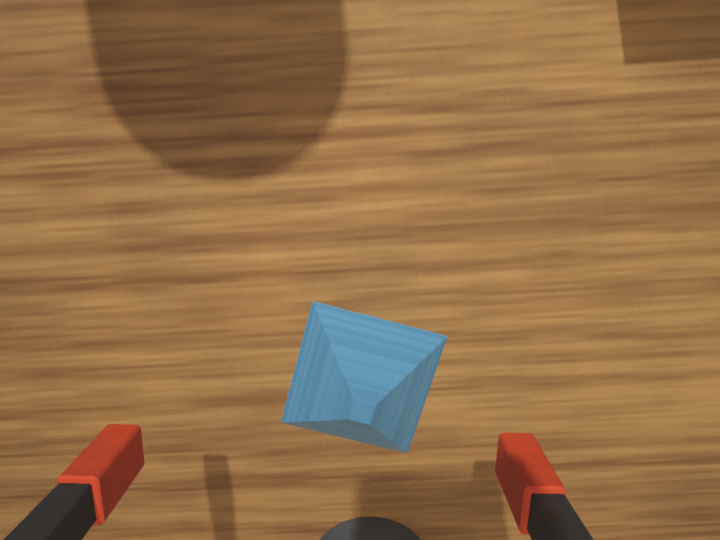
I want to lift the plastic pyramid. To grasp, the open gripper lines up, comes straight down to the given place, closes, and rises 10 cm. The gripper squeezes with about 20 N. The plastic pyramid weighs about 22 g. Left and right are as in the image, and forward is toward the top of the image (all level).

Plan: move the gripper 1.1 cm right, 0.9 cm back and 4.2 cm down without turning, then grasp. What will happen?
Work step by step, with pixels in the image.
Open fingertips: (229, 397) and (492, 402)
Their height above the table: 1.4 cm
Way in: clear.
The fingers overlap it by 0.9 cm from their tips.
They meet a corner or a slope.
That's too steep for friction to hold.
Answer: It slips out of the fingers as they lift.
